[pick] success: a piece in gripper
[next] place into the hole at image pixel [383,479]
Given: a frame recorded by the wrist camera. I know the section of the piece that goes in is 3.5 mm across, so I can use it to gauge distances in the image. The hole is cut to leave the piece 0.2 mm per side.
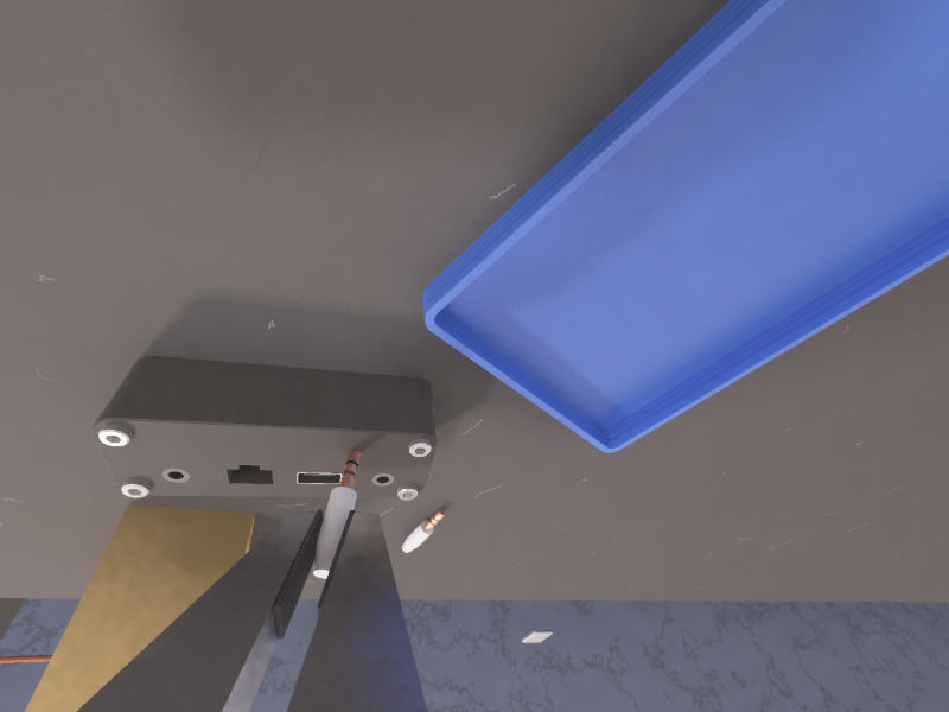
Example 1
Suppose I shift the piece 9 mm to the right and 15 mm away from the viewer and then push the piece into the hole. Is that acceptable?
No. Swing the piece's rear end 8 degrees to the right, pivoting on its tip. Then make that move, and push it straight in.
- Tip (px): [355, 452]
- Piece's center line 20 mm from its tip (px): [338, 514]
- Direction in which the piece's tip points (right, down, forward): [0.01, -0.62, 0.78]
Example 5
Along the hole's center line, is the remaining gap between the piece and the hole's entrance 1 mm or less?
Yes
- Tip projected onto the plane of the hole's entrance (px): [355, 451]
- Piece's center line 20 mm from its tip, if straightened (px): [350, 514]
